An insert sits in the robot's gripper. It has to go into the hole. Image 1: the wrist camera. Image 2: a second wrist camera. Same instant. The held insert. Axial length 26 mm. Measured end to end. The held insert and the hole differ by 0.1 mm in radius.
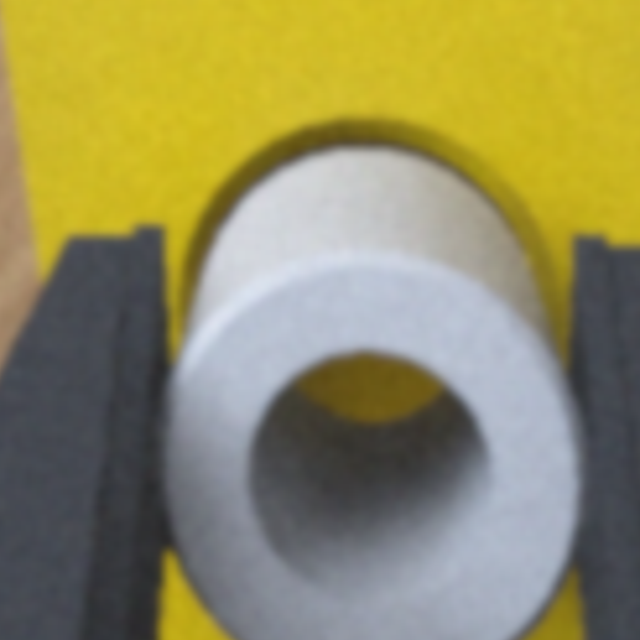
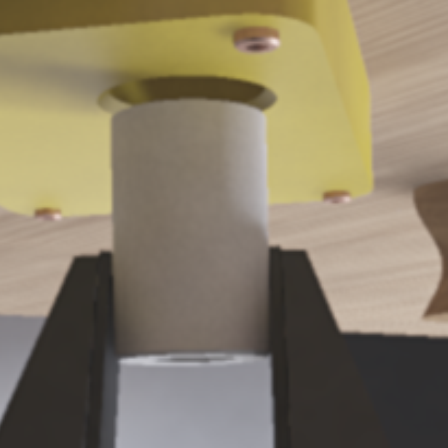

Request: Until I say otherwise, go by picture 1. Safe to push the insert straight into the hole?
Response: Yes. It's lined up and straight, so push it straight in.

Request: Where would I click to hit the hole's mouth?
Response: (368, 312)

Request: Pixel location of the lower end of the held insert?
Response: (368, 322)

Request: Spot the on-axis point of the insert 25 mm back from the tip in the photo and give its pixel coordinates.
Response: (369, 468)

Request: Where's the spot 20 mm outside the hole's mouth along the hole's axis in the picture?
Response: (369, 419)

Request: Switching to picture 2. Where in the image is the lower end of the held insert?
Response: (187, 120)

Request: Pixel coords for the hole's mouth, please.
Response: (187, 101)

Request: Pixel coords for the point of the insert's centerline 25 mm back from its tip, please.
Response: (192, 350)

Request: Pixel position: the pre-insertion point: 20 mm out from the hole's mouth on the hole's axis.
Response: (191, 284)

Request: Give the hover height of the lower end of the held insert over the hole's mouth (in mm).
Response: 2.1 mm

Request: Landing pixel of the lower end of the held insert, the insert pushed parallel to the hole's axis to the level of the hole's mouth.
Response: (187, 101)

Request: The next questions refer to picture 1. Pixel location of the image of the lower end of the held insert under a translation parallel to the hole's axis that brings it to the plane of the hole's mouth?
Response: (368, 312)
